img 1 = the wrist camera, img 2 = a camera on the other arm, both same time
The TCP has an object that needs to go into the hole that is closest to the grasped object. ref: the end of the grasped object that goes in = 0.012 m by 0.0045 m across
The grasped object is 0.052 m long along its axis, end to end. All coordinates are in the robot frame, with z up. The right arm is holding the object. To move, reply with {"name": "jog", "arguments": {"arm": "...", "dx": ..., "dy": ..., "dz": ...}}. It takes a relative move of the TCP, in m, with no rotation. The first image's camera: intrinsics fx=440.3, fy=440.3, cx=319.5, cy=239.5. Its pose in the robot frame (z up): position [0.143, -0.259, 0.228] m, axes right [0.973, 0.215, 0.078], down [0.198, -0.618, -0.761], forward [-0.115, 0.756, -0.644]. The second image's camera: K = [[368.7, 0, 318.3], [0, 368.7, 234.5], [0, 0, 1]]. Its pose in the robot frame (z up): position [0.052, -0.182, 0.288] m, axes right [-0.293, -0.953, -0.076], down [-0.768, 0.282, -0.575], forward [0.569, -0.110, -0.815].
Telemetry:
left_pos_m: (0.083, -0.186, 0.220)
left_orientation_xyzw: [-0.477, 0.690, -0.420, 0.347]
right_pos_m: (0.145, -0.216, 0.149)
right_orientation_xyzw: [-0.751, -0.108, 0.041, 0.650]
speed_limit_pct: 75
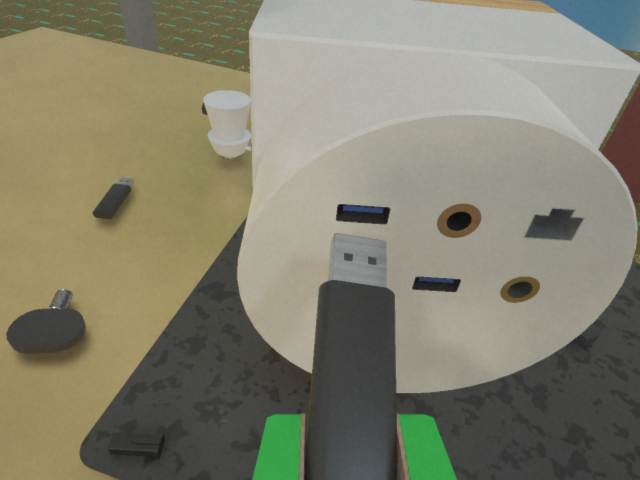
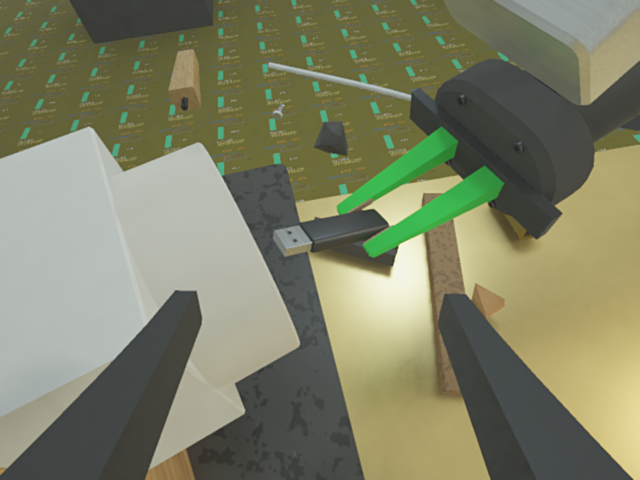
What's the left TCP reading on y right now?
-0.186 m
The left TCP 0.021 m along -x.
{"name": "jog", "arguments": {"arm": "left", "dx": -0.021, "dy": 0.000, "dz": 0.000}}
